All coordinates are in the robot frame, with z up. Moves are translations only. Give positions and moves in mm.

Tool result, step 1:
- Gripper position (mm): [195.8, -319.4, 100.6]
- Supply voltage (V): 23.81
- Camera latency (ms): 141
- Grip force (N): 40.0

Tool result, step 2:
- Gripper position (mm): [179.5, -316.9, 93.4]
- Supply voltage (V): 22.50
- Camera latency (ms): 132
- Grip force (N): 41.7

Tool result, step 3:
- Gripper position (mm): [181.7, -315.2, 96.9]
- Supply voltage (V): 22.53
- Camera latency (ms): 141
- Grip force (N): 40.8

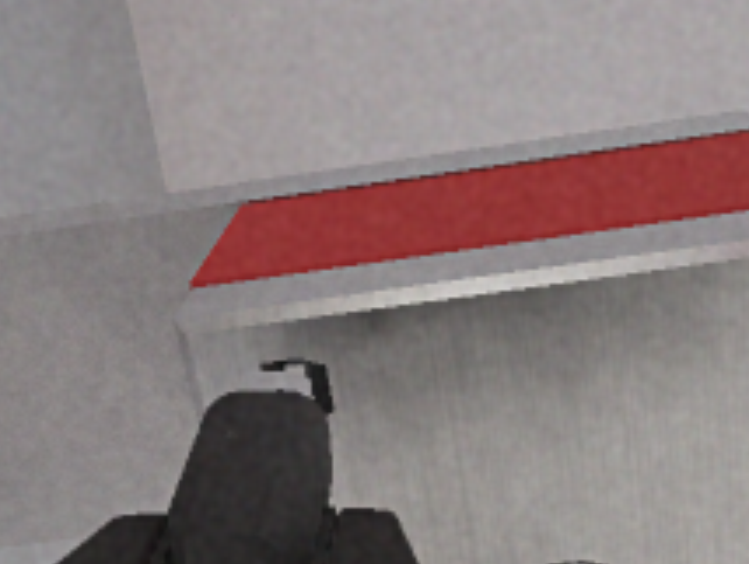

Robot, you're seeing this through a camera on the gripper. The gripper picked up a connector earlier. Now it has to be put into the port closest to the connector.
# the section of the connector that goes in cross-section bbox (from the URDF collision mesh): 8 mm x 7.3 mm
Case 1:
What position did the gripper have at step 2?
[179.5, -316.9, 93.4]
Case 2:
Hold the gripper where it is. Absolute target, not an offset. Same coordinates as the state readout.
[181.7, -315.2, 96.9]
